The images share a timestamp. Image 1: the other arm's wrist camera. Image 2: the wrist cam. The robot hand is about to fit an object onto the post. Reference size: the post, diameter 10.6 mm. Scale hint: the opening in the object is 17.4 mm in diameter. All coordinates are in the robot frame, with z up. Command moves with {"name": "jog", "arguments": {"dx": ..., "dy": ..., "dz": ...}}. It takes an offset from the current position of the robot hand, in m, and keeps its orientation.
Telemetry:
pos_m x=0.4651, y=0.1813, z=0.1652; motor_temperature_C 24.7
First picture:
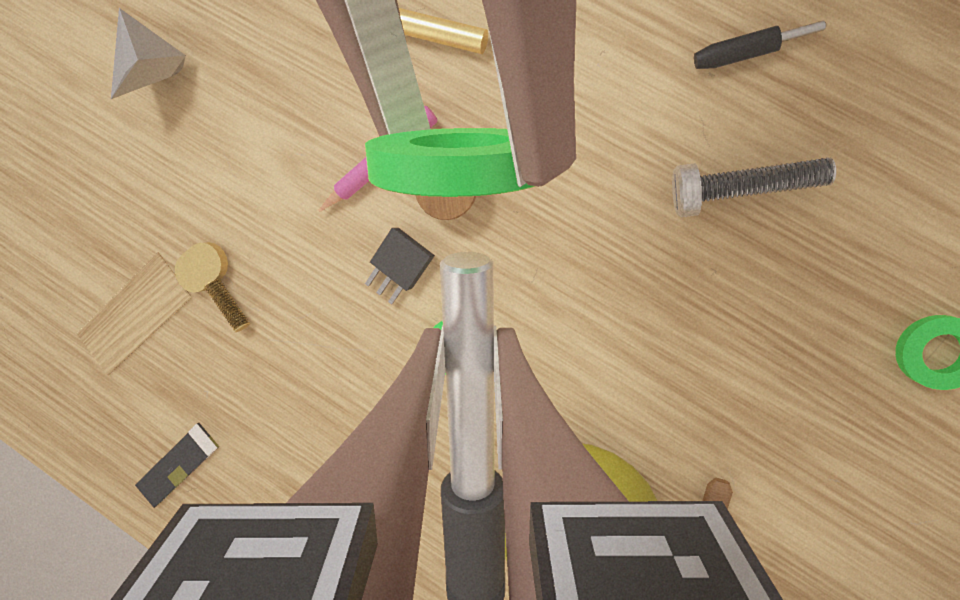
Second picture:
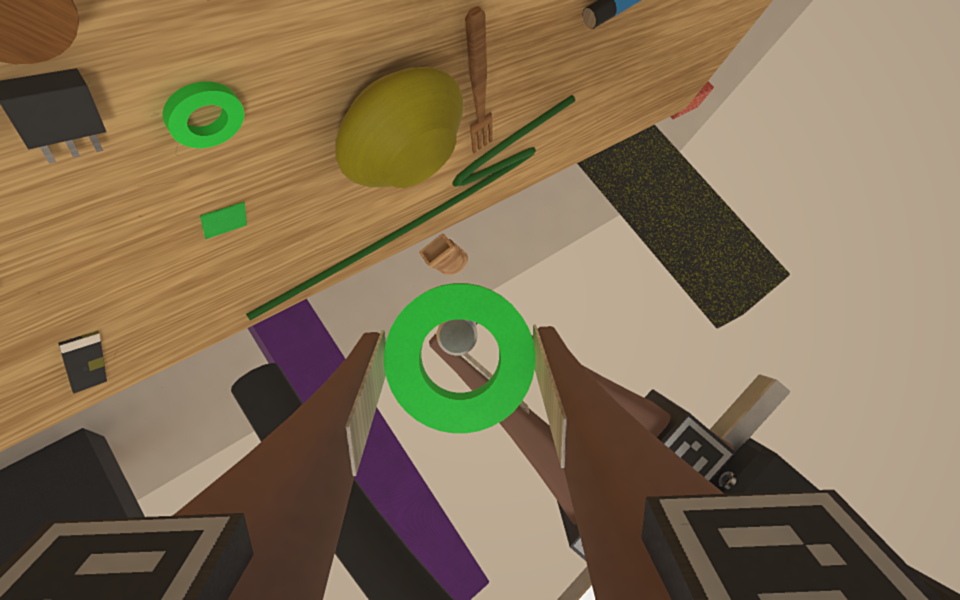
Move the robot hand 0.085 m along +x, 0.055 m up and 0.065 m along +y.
{"name": "jog", "arguments": {"dx": 0.0850, "dy": 0.0650, "dz": 0.0550}}
